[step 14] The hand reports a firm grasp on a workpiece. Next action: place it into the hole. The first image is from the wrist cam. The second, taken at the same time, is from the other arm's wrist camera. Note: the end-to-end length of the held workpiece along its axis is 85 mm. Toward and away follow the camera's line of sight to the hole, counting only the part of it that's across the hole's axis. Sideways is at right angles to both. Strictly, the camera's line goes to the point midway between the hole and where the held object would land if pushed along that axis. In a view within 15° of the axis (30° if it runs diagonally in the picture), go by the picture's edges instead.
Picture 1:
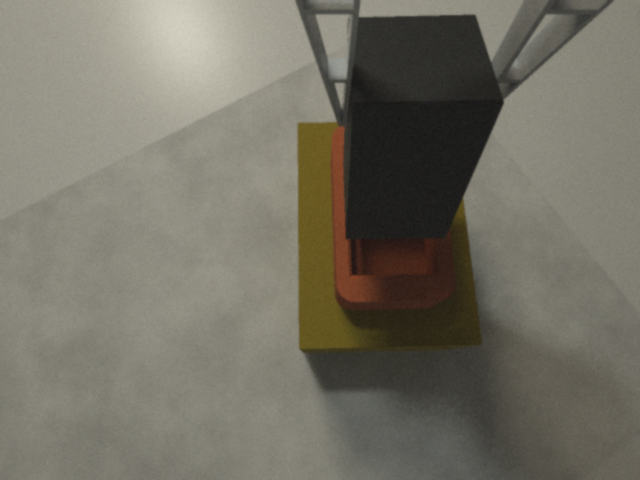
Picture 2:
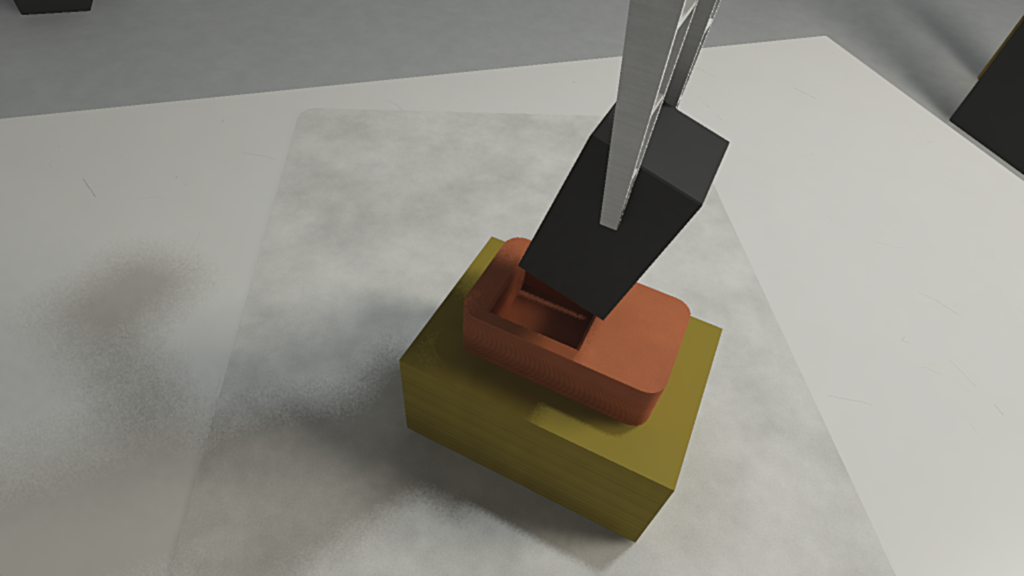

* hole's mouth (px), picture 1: (393,232)
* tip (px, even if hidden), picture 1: (391,199)
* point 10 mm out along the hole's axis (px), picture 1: (396,226)
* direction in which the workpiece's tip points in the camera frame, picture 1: [0.02, 0.52, 0.85]
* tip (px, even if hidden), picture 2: (578,262)
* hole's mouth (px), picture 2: (551,296)
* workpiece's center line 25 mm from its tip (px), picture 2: (599,232)
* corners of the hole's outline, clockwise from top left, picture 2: (528,251), (609,283), (576,347), (489,309)
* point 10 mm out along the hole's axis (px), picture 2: (553,284)
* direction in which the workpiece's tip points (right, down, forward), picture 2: [-0.31, 0.55, 0.77]
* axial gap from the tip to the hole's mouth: 27 mm
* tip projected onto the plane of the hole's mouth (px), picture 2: (570,296)
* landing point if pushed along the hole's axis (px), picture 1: (383,217)

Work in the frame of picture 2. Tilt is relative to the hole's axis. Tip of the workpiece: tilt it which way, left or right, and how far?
14° to the right

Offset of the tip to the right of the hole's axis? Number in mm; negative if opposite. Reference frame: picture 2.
10

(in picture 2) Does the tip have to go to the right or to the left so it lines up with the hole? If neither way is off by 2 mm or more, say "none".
left

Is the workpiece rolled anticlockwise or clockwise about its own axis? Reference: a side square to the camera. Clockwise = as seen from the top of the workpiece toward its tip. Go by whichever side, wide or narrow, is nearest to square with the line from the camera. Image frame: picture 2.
anticlockwise

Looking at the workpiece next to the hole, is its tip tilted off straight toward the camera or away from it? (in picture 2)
Its tip is tilted off away from the camera.

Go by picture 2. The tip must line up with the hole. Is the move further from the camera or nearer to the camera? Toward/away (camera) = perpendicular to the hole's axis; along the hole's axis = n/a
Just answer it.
nearer

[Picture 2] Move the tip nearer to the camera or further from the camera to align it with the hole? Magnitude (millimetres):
3 mm nearer

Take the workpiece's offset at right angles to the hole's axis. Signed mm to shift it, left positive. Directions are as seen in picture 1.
-9 mm

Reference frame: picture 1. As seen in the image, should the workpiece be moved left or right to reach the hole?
Right
